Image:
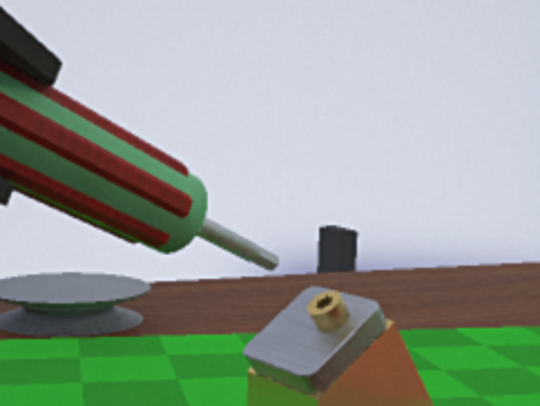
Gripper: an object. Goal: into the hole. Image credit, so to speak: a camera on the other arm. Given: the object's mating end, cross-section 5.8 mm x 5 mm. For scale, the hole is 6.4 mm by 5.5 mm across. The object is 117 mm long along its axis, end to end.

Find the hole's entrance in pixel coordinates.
(323, 302)
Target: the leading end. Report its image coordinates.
(272, 263)
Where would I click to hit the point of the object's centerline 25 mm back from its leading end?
(220, 236)
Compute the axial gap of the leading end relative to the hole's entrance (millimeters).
26 mm
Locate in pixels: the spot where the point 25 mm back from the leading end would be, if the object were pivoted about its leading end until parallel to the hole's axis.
(235, 196)
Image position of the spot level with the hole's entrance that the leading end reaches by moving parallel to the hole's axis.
(306, 325)
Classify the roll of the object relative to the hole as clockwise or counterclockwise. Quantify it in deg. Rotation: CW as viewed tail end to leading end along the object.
Unclear from this view: probably between 31° clockwise and 24° counterclockwise. A closer look or another angle would help.
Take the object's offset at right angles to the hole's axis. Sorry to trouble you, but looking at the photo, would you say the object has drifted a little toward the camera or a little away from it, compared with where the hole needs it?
toward
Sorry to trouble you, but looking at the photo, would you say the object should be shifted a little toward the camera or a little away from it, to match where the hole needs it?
away
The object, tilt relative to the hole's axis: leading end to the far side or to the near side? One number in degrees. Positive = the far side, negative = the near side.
26
